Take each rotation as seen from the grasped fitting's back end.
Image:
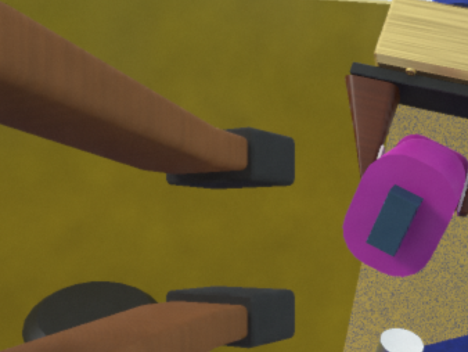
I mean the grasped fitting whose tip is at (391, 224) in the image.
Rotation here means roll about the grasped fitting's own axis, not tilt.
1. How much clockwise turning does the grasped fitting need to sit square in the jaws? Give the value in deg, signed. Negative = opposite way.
+13
